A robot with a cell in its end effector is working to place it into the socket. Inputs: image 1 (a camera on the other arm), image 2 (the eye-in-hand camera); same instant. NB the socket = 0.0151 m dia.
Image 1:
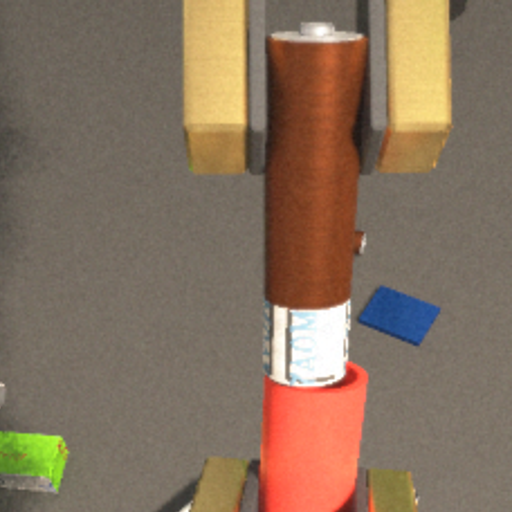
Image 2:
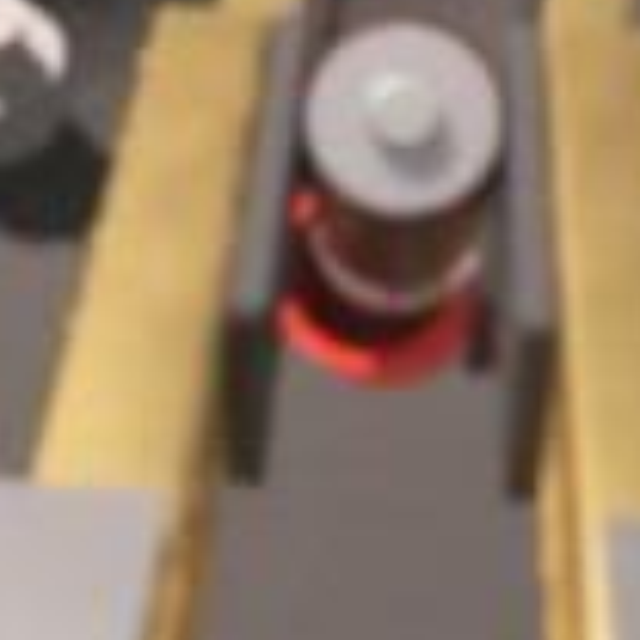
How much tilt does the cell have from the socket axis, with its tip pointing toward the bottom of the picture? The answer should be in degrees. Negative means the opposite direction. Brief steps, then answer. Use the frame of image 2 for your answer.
Tip at (397, 232)
50 mm back along its center line: (403, 117)
If it were straight, that would be at (370, 153)
The difference has a component of 35.9 px toward the top of the picture
At about 14.59 px/mm, that's 35.9 / 14.59 = 2.5 mm
Its tail end leans asin(2.5 / 50) = 3° that way, so its tip points toward the bottom of the picture
Answer: +3

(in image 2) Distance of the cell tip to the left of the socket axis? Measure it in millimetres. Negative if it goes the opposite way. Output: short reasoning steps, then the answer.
Tip at (397, 232), socket at (368, 270)
Gap along the axis ≈ 1.7 mm
Pushed straight in, it lands at (397, 234)
Its miss has a component of 29.1 px to the right
Scale that way ≈ 11.22 px/mm
Offset = 29.1 / 11.22 = 2.6 mm
Answer: -2.6

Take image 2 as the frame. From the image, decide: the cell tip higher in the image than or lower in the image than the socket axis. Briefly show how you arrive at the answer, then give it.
Tip at (397, 232), socket at (368, 270)
Gap along the axis ≈ 1.7 mm
Pushed straight in, it lands at (397, 234)
Its miss has a component of 35.6 px toward the top of the picture
Scale that way ≈ 11.06 px/mm
Offset = 35.6 / 11.06 = 3.2 mm
Answer: higher

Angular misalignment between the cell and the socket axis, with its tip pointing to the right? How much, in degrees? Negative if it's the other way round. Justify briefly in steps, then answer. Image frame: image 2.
Tip at (397, 232)
50 mm back along its center line: (403, 117)
If it were straight, that would be at (370, 153)
The difference has a component of 33.5 px to the right
At about 14.89 px/mm, that's 33.5 / 14.89 = 2.2 mm
Its tail end leans asin(2.2 / 50) = 3° that way, so its tip points to the left
Answer: -3
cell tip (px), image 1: (304, 370)
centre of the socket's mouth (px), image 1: (315, 373)
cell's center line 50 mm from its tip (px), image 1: (316, 35)
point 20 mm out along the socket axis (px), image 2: (356, 247)
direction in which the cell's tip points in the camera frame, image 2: [0.04, 0.17, 0.98]
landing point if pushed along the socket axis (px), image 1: (303, 379)

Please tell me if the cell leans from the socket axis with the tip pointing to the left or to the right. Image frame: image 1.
right

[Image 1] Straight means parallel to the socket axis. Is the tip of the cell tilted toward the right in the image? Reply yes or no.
yes
